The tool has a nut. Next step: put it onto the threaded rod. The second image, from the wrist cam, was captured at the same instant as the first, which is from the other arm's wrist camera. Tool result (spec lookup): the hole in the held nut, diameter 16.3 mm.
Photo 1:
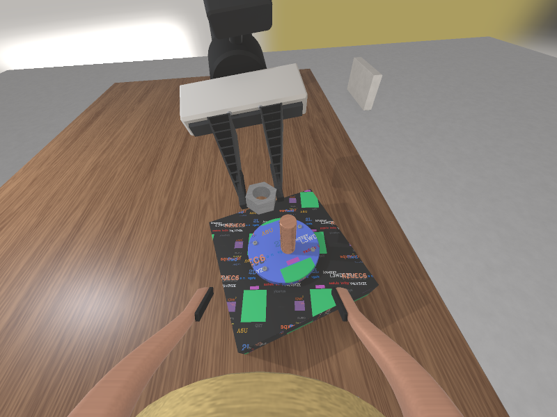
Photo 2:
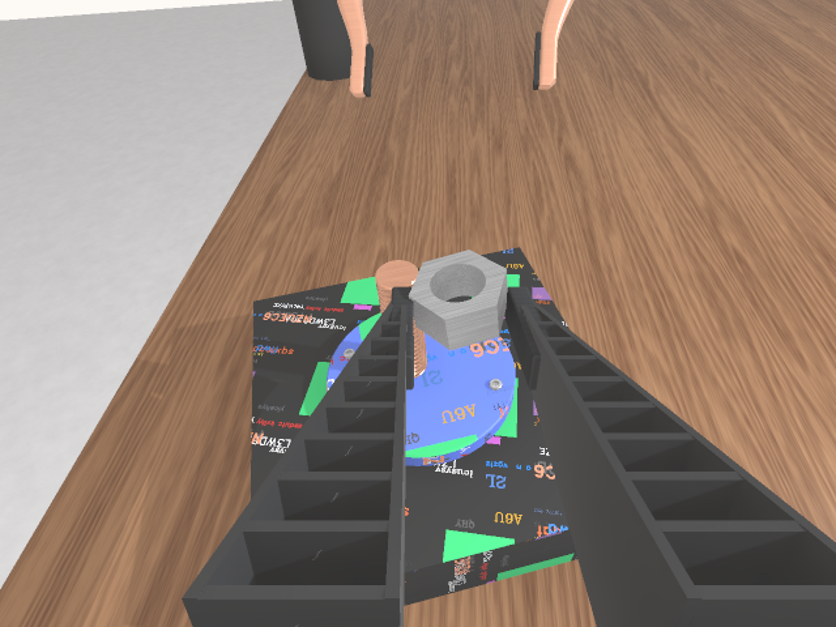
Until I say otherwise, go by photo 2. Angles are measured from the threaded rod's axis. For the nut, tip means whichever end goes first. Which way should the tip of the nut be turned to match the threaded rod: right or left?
Left
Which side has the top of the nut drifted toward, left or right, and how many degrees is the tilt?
Left, 5°
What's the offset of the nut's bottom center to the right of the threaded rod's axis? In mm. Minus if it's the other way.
20.4
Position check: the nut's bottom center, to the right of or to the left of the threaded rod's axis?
Right
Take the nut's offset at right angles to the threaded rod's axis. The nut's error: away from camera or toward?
Toward the camera.
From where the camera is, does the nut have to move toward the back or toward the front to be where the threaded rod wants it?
back
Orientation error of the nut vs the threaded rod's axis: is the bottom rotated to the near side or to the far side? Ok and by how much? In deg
0°
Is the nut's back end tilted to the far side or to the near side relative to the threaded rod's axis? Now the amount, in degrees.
0°
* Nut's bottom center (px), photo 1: (261, 202)
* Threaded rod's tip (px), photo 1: (288, 220)
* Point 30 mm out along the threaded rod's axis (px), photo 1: (288, 199)
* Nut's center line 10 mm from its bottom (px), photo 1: (261, 195)
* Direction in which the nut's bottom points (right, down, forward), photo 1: [-0.06, 0.63, 0.77]
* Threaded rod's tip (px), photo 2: (396, 273)
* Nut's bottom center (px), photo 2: (462, 314)
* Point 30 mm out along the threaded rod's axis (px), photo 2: (386, 199)
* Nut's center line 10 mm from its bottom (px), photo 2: (458, 291)
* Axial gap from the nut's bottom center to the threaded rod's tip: 2.7 mm
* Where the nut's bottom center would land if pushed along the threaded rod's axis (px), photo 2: (462, 320)
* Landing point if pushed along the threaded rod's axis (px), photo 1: (261, 204)
